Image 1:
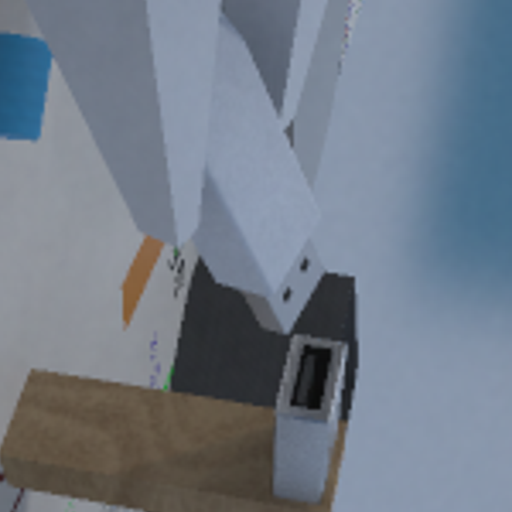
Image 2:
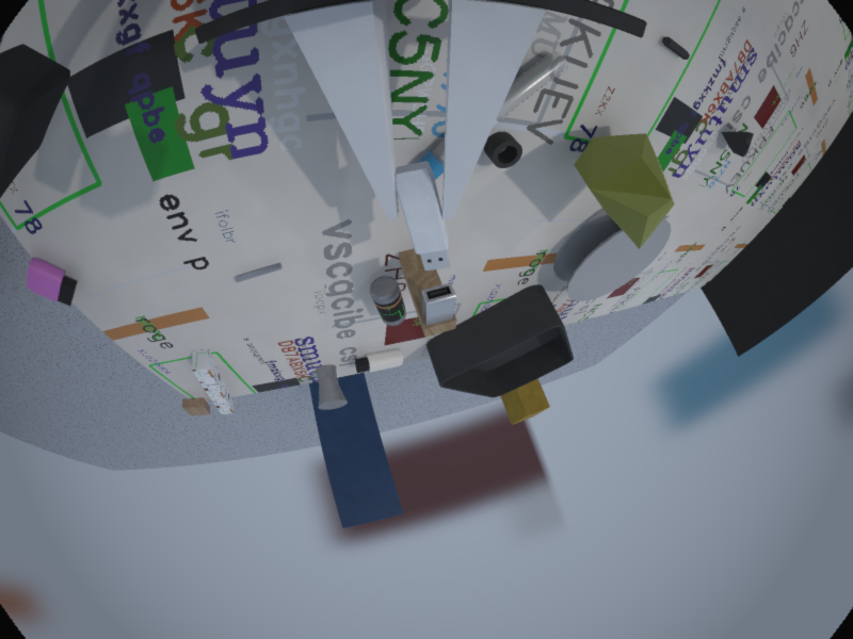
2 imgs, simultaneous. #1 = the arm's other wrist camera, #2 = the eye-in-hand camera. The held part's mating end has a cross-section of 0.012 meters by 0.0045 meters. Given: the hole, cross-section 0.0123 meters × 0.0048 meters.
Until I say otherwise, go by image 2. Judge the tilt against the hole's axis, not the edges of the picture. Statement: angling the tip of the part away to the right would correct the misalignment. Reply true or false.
false

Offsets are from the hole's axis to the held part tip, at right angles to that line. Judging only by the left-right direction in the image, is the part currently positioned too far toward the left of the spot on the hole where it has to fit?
Yes

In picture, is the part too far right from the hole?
No

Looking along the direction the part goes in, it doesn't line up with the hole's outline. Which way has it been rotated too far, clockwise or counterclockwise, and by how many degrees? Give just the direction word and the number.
clockwise 19

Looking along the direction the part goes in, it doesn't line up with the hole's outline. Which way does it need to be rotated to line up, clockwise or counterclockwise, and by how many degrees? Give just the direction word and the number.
counterclockwise 19

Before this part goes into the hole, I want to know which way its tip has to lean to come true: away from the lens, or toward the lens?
Away from the lens

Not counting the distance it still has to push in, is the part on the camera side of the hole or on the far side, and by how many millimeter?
On the far side, 3.2 mm.

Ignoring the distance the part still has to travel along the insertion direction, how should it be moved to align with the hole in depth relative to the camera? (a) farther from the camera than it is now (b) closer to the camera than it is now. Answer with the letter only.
b

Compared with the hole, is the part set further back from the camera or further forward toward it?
Further back
